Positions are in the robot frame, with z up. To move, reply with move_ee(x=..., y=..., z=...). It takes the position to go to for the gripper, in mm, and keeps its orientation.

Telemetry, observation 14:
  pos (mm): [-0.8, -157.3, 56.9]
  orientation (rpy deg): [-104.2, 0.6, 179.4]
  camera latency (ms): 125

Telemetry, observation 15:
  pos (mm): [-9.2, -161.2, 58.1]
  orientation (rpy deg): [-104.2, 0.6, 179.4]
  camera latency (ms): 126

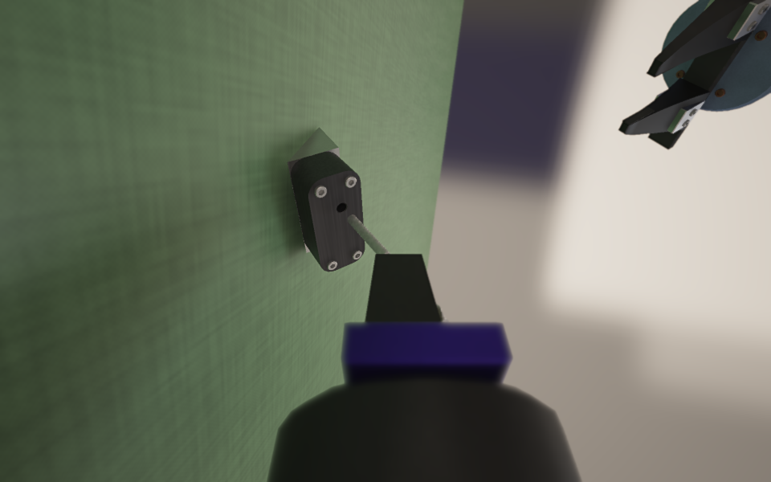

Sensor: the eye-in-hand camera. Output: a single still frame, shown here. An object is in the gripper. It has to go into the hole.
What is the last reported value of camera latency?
126 ms
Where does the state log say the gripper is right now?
[-9.2, -161.2, 58.1]
